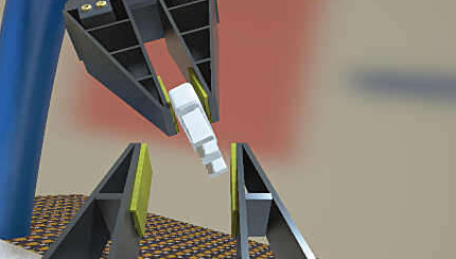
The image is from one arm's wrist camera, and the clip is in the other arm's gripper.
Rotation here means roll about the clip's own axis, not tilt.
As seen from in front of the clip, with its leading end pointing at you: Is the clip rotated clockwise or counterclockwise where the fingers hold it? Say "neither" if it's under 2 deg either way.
counterclockwise
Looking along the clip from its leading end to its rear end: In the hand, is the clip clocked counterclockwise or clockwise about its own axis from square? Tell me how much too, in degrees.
10.9 deg counterclockwise
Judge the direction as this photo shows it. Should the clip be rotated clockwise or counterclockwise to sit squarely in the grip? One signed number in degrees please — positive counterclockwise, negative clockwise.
-10.9
